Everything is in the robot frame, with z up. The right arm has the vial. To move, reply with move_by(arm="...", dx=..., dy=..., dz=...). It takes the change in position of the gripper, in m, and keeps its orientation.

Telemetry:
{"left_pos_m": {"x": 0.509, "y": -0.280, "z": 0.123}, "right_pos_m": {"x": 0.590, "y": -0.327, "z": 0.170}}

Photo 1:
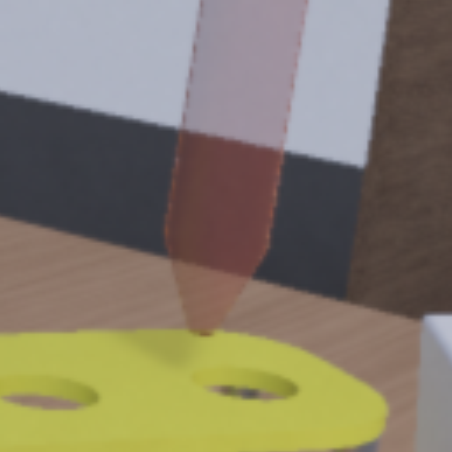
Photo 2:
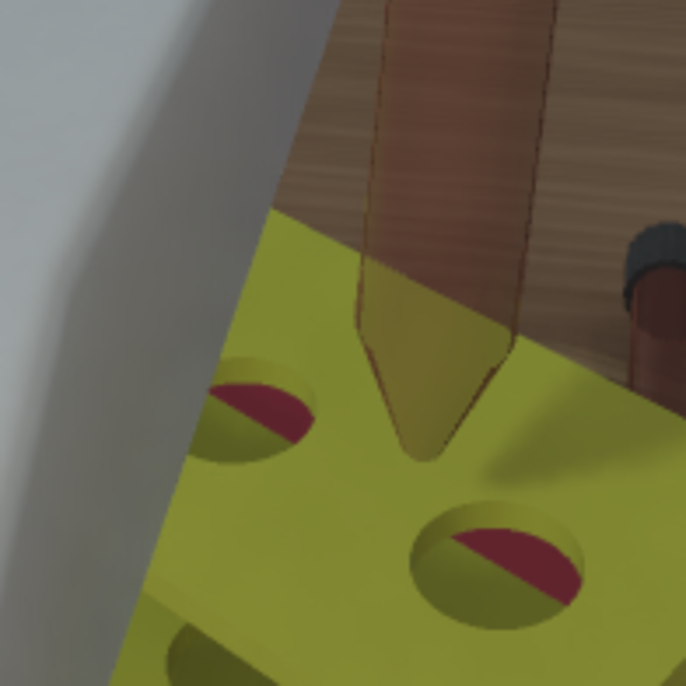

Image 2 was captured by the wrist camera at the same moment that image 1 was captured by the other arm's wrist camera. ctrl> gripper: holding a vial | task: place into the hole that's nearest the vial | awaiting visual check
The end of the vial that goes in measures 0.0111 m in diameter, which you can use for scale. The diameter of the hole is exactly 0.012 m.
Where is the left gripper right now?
{"x": 0.509, "y": -0.280, "z": 0.123}

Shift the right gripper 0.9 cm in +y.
move_by(arm="right", dx=0.000, dy=0.009, dz=0.000)
